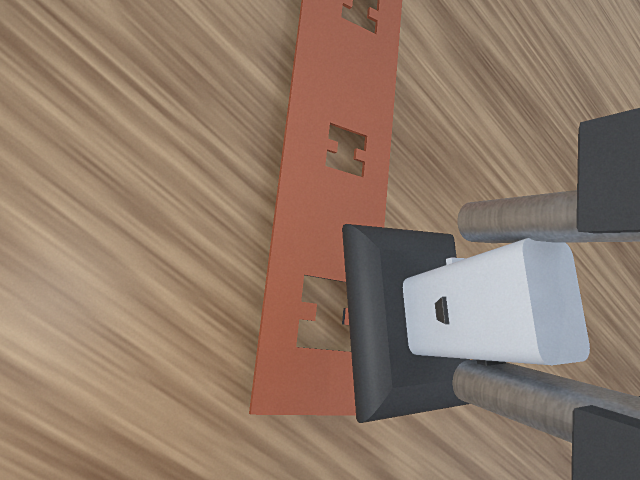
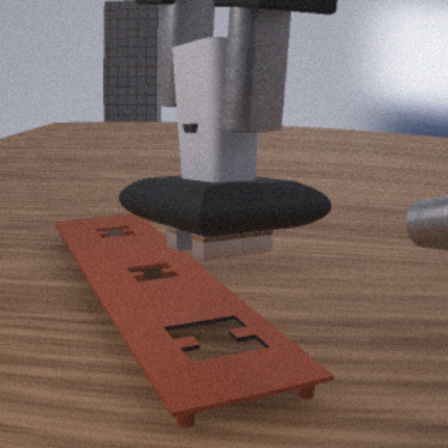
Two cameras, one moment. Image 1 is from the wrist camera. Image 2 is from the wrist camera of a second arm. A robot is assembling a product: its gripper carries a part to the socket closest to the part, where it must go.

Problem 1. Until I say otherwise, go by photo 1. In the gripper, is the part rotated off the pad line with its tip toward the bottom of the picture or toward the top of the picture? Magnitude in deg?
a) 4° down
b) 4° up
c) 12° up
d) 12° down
d

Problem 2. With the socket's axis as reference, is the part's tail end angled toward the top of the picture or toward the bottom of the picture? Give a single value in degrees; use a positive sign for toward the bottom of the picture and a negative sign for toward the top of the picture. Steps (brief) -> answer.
Tip at [378, 320]
50 mm back along its center line: [509, 305]
If it were straight, that would be at [508, 327]
The difference has a component of 22.9 px toward the top of the picture
At about 4.31 px/mm, that's 22.9 / 4.31 = 5.3 mm
Its tail end leans asin(5.3 / 50) = 6° that way, so its tip points toward the bottom of the picture
So: -6

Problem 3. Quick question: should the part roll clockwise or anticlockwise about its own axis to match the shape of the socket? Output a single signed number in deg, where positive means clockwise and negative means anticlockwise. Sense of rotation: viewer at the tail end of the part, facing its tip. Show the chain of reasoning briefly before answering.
Across its tip, its midline runs from [375, 287] to [381, 355]
Matched to the socket, that would run from [378, 287] to [377, 355]
So it's rolled about 7° anticlockwise
So: 7

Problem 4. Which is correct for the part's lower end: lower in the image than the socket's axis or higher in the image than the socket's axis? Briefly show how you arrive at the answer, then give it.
Tip at [378, 320], socket at [330, 314]
Gap along the axis ≈ 30.2 mm
Pushed straight in, it lands at [330, 318]
Its miss has a component of 4.1 px toward the bottom of the picture
Scale that way ≈ 2.66 px/mm
Offset = 4.1 / 2.66 = 1.5 mm
So: lower

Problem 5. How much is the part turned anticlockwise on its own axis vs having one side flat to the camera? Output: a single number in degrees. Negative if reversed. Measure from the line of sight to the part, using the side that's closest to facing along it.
-4
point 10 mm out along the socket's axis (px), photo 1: [345, 314]
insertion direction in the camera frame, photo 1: [-0.50, 0.12, 0.86]
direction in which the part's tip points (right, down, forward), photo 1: [-0.52, 0.22, 0.83]
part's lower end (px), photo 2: [218, 249]
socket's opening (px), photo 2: [214, 336]
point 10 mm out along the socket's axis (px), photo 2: [215, 308]
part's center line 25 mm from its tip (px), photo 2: [217, 167]
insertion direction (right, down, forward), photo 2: [-0.03, 0.94, 0.35]
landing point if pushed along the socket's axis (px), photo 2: [216, 338]

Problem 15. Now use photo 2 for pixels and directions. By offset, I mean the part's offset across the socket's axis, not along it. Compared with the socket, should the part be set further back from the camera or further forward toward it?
Further back

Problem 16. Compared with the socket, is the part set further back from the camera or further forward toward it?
Further forward
